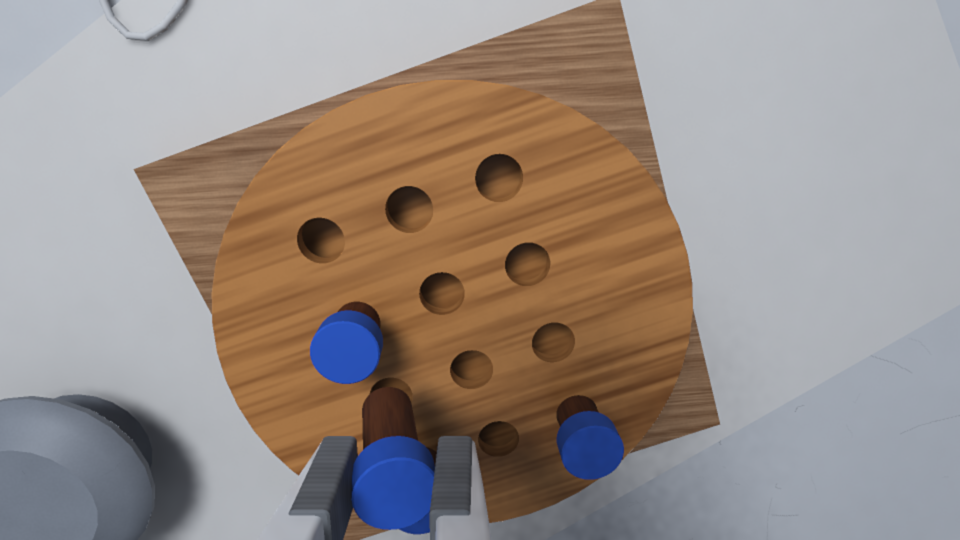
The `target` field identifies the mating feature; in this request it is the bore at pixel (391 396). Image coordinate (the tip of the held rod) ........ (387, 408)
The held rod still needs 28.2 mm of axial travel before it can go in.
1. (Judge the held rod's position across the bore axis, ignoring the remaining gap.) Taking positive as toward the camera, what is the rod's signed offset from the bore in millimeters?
+12 mm
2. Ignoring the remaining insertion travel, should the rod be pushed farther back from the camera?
Yes.
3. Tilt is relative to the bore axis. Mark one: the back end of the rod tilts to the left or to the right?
right
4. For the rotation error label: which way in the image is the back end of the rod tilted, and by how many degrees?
Right, 9.4°
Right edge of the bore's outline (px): (412, 400)
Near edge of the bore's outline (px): (394, 377)
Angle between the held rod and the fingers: 12.4 degrees
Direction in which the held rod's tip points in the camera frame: [-0.21, -0.30, 0.93]
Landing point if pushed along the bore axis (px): (395, 368)
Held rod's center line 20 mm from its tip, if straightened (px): (379, 446)
